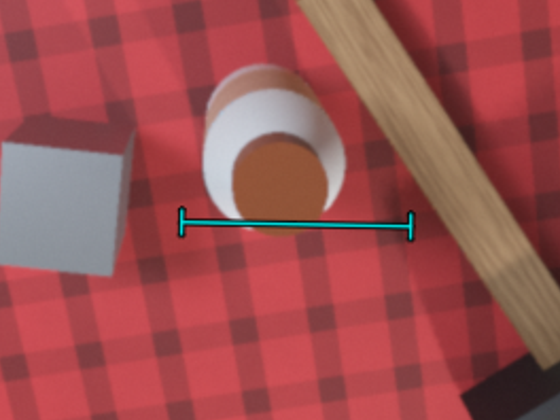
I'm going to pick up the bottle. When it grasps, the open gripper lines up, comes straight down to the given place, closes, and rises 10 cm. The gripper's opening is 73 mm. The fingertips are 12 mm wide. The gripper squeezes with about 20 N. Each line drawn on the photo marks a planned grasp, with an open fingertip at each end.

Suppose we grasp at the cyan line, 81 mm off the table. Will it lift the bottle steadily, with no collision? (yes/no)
no
